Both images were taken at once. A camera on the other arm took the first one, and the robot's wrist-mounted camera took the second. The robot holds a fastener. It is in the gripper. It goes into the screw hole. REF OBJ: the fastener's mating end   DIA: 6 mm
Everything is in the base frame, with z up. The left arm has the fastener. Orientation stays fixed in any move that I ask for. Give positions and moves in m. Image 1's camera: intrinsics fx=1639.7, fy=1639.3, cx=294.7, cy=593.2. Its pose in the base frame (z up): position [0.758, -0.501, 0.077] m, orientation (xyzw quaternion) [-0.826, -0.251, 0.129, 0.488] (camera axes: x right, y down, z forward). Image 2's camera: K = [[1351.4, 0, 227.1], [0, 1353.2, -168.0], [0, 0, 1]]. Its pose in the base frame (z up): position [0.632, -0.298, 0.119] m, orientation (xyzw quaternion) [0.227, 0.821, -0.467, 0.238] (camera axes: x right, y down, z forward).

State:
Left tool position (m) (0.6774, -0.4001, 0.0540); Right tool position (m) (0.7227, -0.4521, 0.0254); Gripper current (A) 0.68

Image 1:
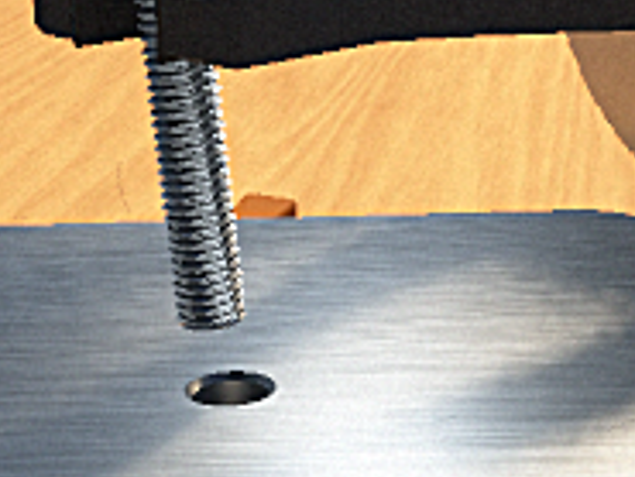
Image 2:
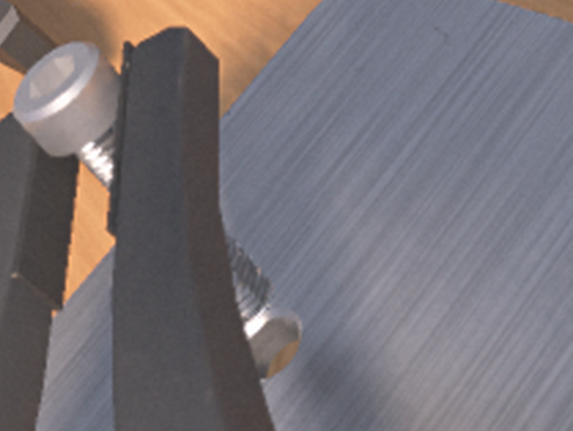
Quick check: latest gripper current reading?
0.68 A
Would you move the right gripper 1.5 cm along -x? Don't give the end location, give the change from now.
(-0.0150, 0.0000, 0.0000)
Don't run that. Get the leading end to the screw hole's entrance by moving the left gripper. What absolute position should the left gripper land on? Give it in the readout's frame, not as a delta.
(0.6794, -0.4001, 0.0481)
